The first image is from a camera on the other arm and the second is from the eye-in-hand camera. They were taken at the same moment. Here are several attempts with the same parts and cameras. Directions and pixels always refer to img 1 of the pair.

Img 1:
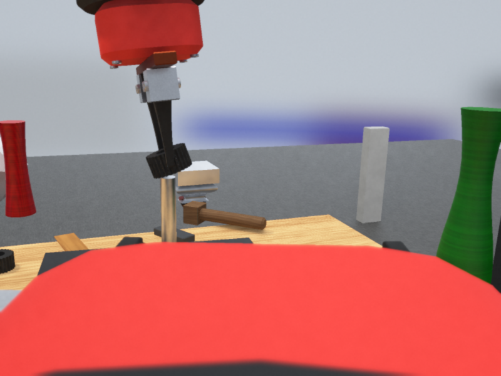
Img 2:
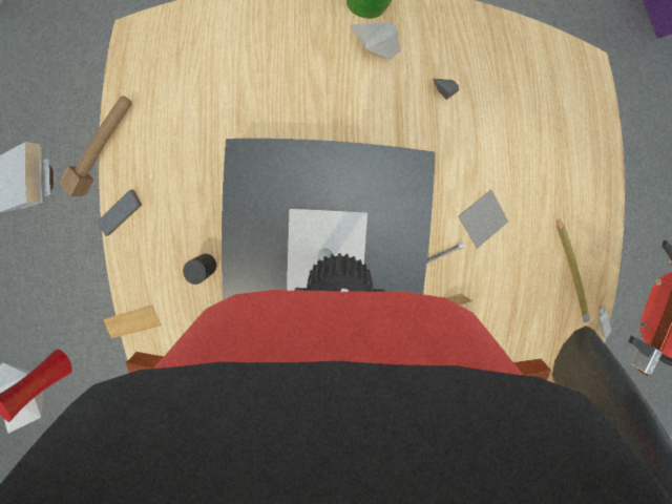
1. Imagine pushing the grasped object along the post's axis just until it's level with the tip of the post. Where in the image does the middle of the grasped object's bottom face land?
[173, 177]
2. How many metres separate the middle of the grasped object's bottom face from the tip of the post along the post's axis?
0.005 m

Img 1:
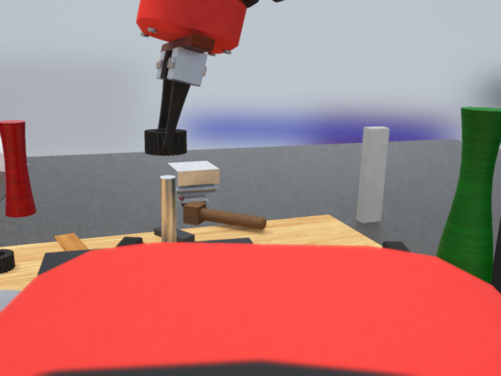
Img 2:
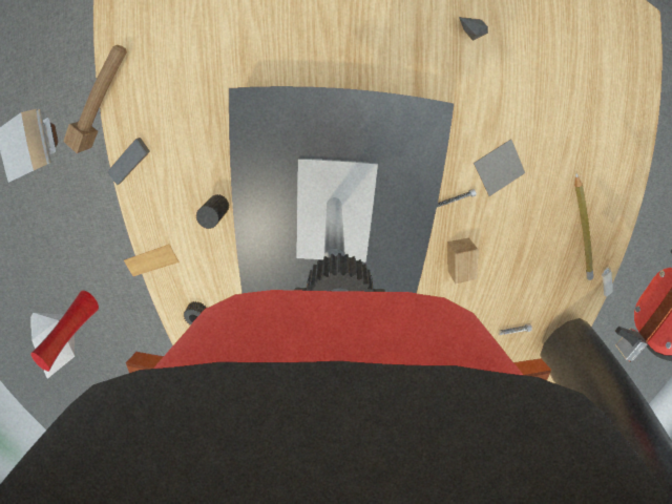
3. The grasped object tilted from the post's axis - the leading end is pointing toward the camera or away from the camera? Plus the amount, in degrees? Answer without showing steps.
2° toward
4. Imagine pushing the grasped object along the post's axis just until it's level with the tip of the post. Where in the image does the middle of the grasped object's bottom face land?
[166, 177]
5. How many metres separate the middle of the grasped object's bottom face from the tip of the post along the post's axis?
0.015 m

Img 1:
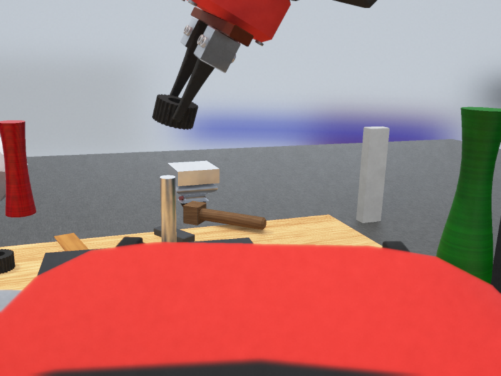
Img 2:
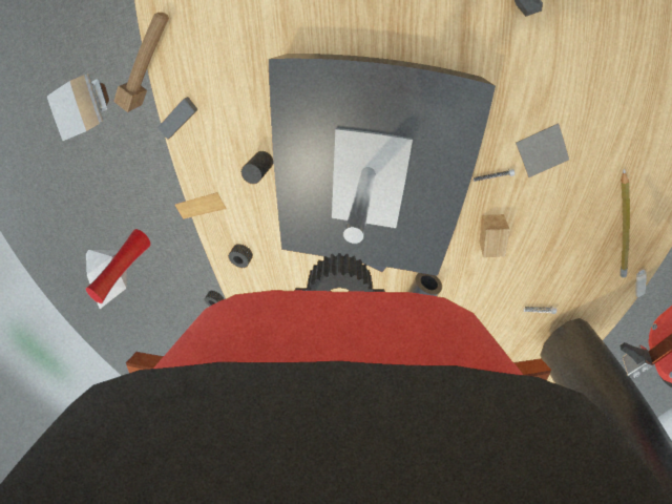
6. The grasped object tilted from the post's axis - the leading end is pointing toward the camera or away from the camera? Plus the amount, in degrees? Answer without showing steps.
8° away
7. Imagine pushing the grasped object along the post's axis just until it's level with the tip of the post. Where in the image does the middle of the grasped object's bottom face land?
[173, 176]
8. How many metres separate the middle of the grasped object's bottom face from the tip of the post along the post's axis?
0.033 m

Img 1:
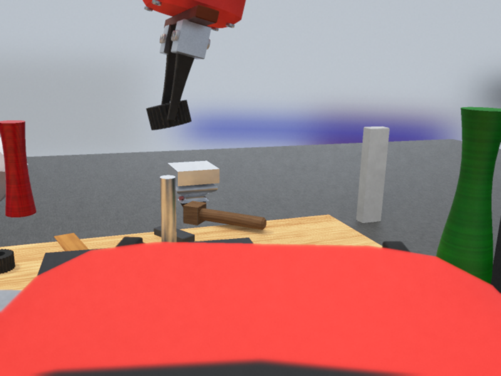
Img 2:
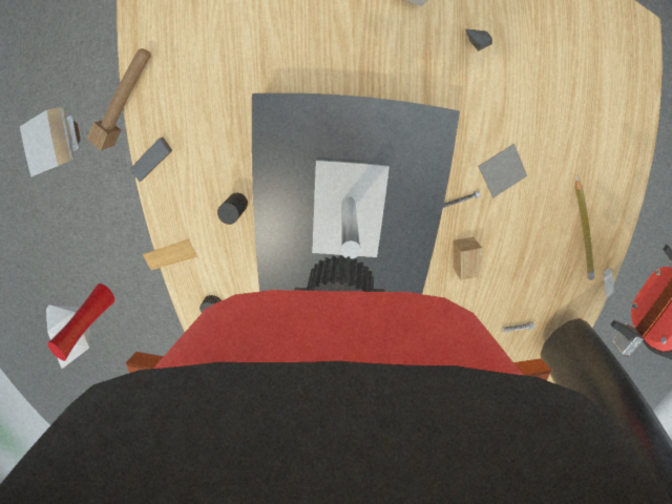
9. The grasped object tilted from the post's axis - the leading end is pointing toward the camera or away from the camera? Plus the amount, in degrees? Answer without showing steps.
3° toward
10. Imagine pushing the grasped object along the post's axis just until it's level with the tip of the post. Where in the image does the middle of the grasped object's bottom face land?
[172, 175]
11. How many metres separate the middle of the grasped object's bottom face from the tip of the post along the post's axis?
0.030 m

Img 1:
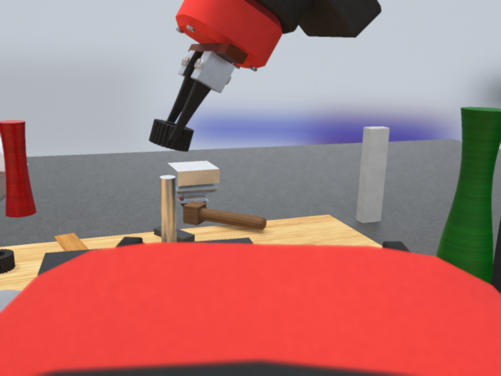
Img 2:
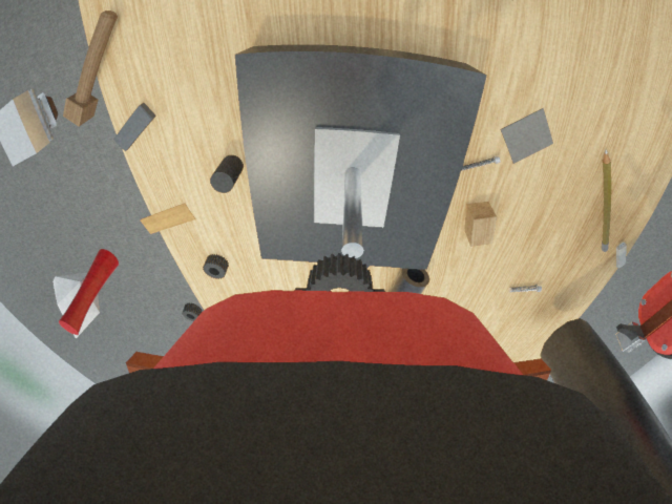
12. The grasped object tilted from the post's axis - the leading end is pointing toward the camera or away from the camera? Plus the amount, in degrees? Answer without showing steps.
1° toward
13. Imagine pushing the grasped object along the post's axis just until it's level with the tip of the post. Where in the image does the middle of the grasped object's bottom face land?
[169, 175]
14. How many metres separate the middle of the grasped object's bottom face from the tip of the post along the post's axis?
0.018 m
